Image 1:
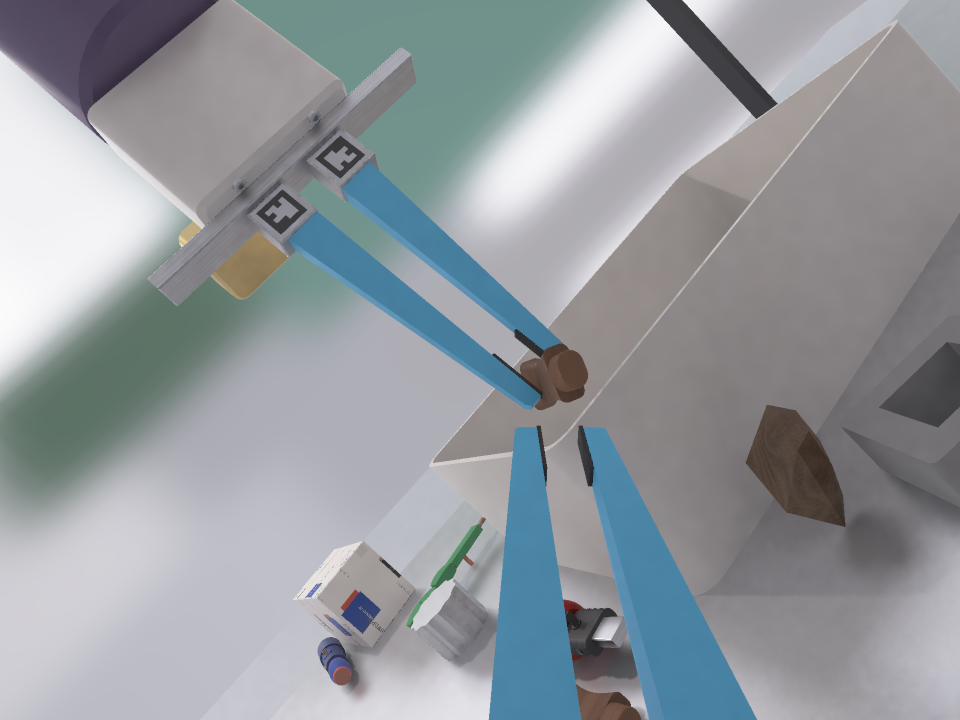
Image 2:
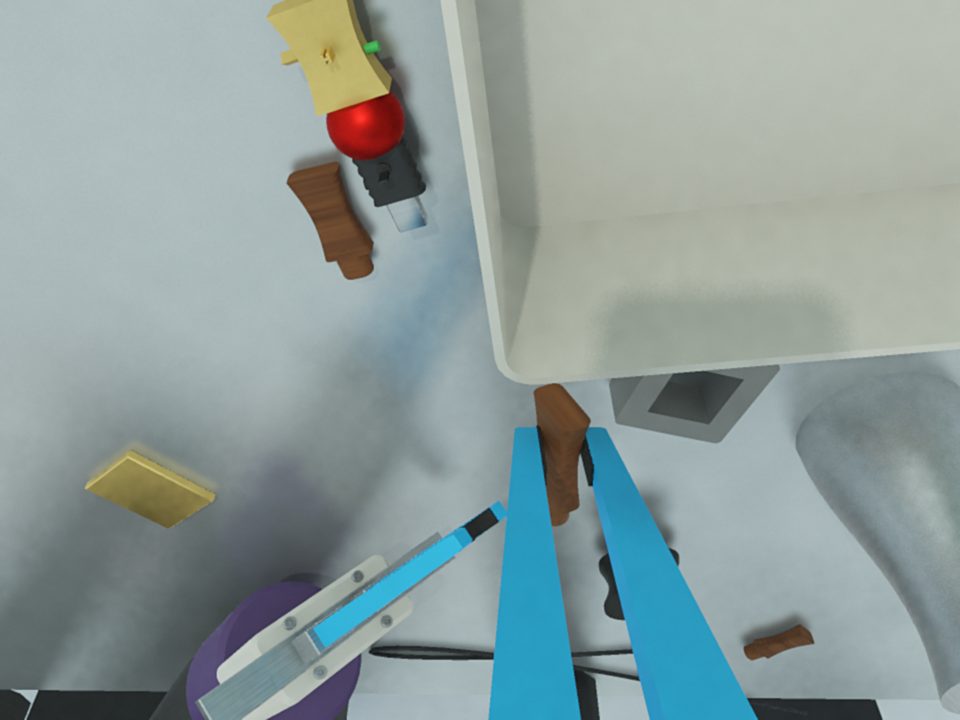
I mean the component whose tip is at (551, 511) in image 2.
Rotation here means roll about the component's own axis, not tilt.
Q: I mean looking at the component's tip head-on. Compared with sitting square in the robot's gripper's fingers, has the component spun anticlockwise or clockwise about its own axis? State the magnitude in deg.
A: clockwise, 26°
